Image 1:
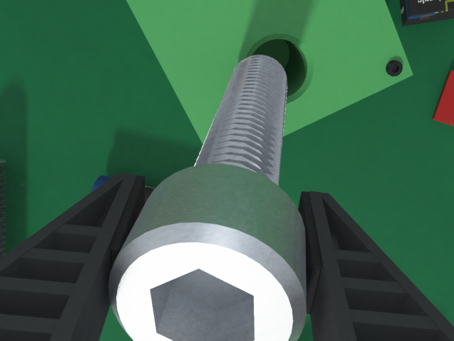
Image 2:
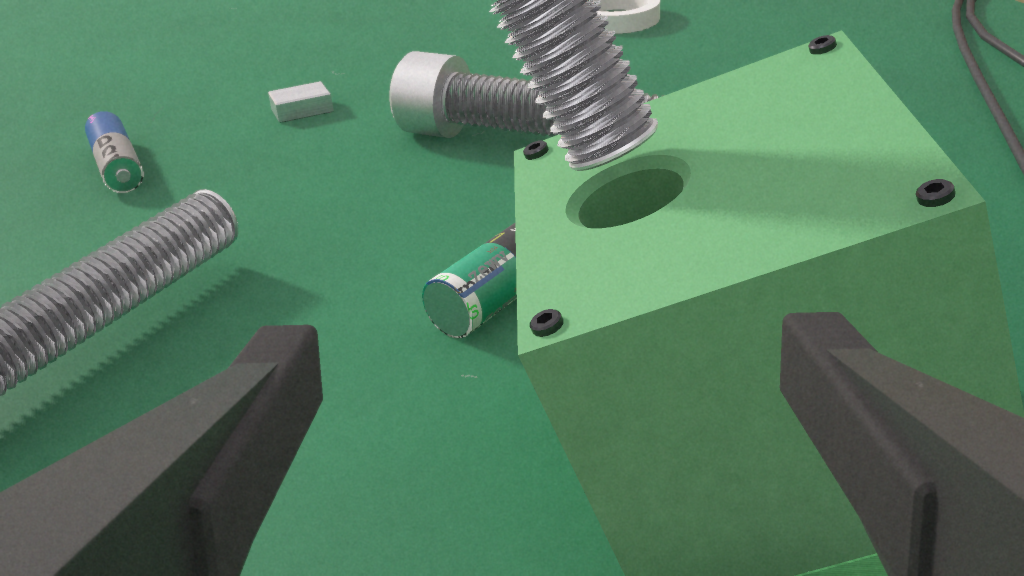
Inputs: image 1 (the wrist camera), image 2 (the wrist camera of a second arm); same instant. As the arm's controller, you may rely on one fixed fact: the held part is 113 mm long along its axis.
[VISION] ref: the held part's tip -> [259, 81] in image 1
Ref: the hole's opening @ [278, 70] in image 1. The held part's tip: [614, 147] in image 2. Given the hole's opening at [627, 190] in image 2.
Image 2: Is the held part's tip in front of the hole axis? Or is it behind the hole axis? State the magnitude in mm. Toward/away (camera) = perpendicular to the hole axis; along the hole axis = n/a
behind, 7.6 mm
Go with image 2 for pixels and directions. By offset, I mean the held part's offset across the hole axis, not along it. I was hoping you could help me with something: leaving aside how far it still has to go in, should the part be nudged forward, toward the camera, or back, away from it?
forward
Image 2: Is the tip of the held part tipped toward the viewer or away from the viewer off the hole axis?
toward
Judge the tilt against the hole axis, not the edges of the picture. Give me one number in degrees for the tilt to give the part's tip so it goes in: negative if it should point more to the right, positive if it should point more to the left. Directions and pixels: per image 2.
+5°
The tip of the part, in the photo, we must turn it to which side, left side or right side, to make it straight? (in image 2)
left
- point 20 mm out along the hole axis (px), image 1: [283, 77]
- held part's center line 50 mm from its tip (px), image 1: [245, 140]
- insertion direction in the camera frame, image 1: [0.02, -0.31, 0.95]
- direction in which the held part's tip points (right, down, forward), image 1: [0.13, -0.47, 0.87]
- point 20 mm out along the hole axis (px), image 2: [592, 100]
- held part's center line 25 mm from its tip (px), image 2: [558, 33]
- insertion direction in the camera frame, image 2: [0.37, 0.79, 0.49]
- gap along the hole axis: 5.9 mm
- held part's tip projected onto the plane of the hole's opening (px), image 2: [624, 172]
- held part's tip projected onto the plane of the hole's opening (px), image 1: [259, 78]
